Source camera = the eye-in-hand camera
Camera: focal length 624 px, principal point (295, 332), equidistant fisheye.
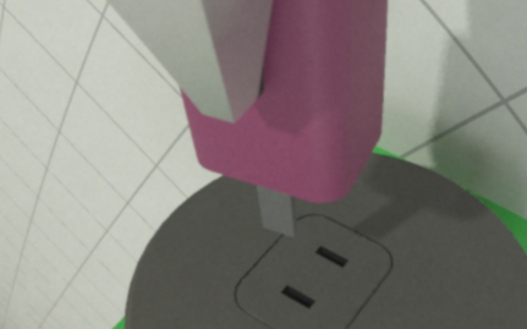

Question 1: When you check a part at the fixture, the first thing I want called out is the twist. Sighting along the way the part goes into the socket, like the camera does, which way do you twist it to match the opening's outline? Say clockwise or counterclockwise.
clockwise
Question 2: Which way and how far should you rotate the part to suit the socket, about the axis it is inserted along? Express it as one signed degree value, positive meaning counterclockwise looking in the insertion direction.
-9°
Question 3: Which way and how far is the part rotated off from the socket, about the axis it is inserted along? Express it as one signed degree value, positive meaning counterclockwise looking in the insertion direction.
+9°
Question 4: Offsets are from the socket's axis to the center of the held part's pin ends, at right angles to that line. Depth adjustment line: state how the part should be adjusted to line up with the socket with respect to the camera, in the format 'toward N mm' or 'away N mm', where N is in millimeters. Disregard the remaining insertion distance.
toward 2 mm
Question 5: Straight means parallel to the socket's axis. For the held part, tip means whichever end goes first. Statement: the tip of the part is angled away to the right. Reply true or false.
true
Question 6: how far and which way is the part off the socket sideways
4 mm left
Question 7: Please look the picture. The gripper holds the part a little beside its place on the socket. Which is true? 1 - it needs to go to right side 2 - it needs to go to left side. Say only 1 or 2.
1
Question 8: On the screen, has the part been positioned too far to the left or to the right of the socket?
It has been positioned too far to the left.
